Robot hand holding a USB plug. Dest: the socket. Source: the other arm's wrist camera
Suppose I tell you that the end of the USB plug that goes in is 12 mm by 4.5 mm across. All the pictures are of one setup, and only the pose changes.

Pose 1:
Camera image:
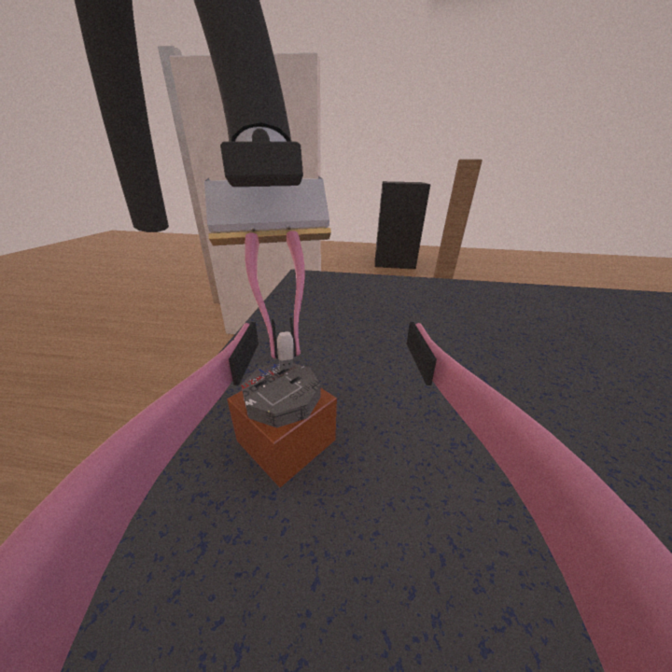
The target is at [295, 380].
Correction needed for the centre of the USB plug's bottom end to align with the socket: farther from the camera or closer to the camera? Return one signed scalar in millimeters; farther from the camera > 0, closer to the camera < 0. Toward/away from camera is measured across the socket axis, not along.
-11.4
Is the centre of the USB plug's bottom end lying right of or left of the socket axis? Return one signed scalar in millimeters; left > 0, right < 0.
7.9
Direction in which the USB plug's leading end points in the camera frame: [-0.06, 0.84, 0.53]

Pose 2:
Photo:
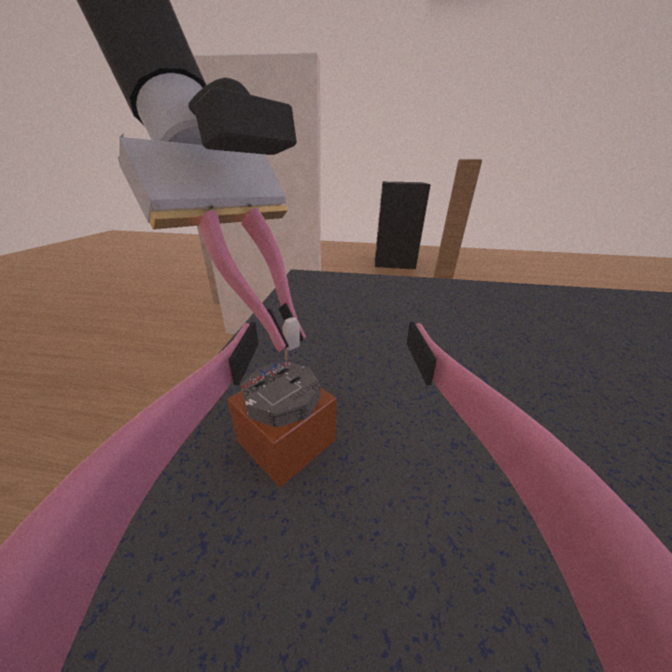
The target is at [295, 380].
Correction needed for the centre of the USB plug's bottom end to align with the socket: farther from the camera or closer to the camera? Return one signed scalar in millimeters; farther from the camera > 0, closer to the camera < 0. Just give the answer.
1.2
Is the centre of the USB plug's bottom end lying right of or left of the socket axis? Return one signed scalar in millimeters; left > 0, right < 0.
2.1
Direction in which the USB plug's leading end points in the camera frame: [-0.06, 0.85, 0.52]

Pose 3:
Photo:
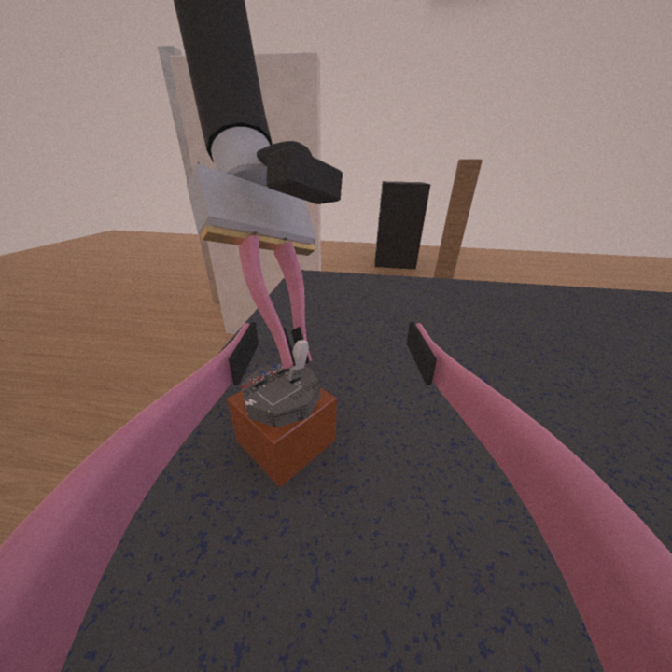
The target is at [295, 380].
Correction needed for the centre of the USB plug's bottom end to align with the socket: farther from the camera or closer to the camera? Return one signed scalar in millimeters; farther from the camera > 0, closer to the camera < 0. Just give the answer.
-1.4
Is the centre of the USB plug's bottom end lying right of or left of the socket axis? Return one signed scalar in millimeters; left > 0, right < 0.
1.2
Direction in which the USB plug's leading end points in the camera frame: [-0.25, 0.89, 0.37]

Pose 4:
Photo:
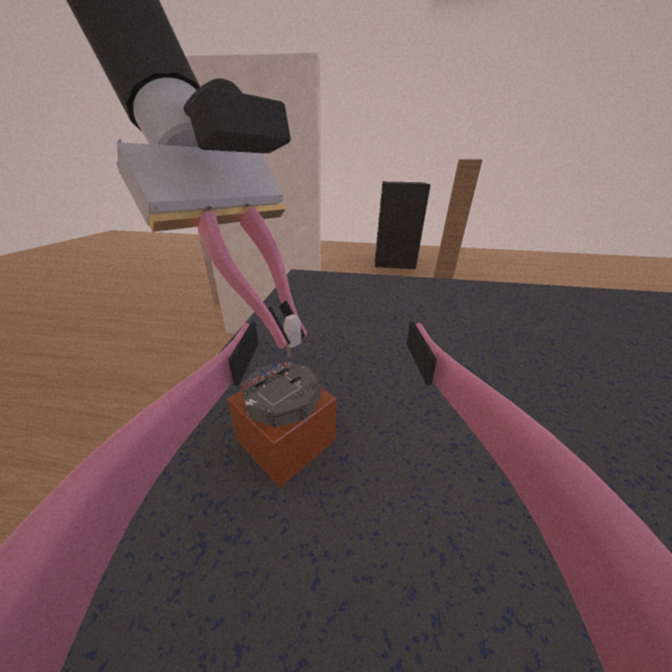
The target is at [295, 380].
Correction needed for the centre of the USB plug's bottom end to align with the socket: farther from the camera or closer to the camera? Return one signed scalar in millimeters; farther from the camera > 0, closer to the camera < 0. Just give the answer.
0.0
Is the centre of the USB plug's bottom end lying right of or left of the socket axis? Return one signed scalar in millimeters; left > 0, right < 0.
0.0
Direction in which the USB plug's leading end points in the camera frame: [-0.02, 0.85, 0.52]

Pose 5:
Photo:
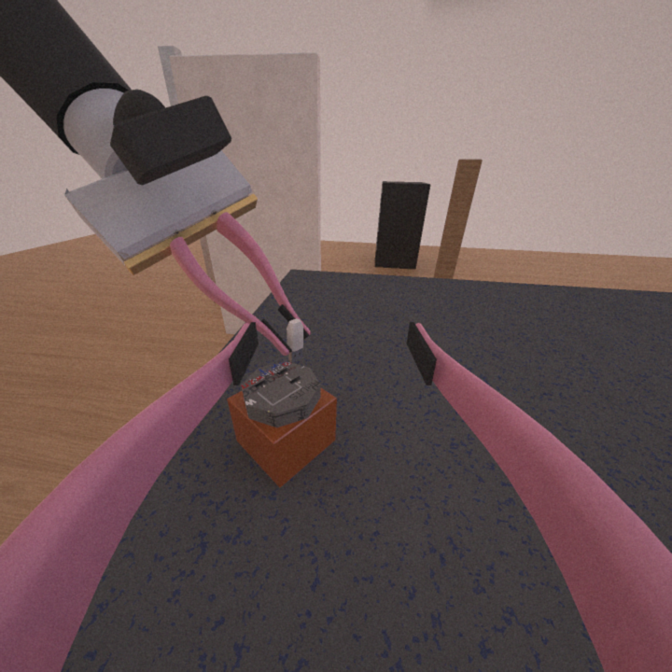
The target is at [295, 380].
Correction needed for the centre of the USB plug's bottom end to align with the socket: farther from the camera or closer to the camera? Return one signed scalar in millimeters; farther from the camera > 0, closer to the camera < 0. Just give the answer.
1.3
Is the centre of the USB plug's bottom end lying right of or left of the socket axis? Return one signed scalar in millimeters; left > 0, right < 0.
-1.2
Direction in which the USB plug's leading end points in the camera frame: [-0.06, 0.86, 0.51]
